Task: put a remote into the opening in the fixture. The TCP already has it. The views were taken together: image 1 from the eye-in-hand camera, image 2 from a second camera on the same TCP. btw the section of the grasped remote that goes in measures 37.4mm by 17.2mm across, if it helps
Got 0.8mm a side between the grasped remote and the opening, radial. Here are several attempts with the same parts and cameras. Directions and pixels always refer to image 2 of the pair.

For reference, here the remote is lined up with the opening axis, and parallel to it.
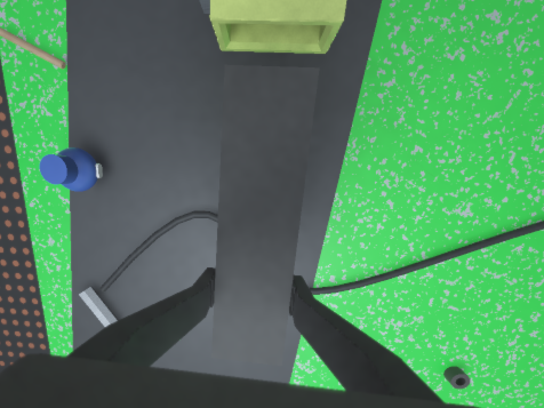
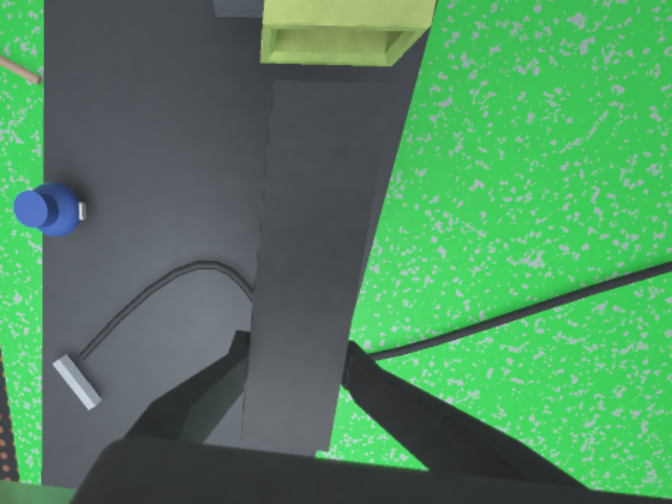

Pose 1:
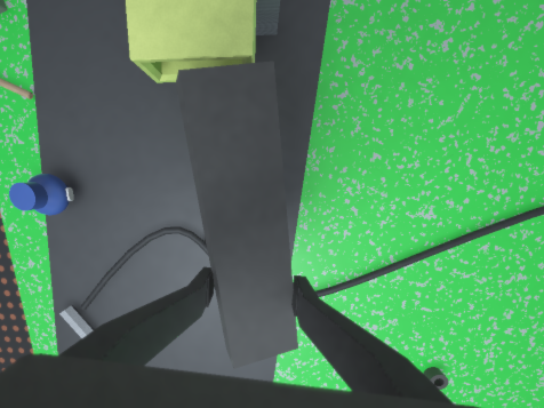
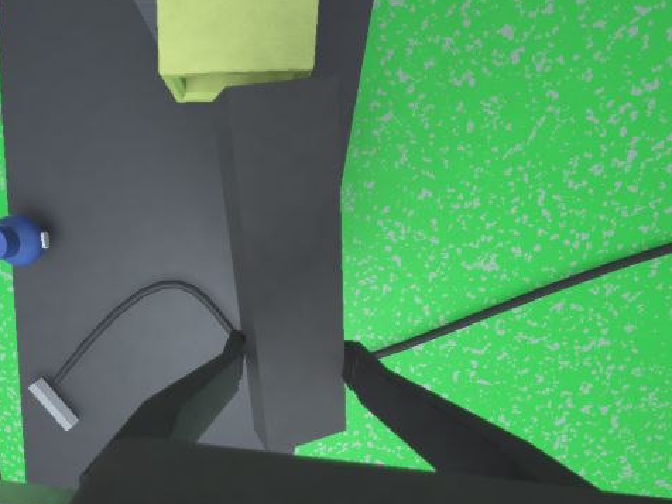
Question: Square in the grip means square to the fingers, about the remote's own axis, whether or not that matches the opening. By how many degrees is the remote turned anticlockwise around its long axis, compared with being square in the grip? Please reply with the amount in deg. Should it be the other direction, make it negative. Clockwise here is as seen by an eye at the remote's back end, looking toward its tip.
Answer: -21

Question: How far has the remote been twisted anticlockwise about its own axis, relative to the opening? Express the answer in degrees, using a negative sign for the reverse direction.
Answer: -20

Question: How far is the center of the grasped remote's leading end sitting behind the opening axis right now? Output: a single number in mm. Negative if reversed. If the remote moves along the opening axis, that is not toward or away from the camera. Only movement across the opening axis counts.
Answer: -9.1
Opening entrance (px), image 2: [236, 87]
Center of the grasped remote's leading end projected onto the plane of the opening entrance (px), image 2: [272, 76]
